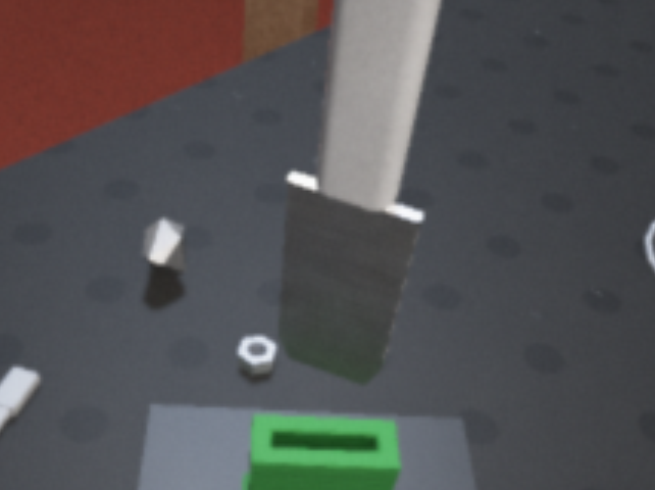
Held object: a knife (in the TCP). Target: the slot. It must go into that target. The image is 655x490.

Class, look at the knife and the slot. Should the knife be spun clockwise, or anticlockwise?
anticlockwise
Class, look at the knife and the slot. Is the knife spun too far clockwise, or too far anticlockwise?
clockwise
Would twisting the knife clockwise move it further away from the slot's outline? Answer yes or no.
Yes
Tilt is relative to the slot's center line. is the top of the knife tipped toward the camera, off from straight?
yes
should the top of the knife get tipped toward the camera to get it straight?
no
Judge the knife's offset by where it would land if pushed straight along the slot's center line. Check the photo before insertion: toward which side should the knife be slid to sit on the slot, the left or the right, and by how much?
The right, 2.8 mm
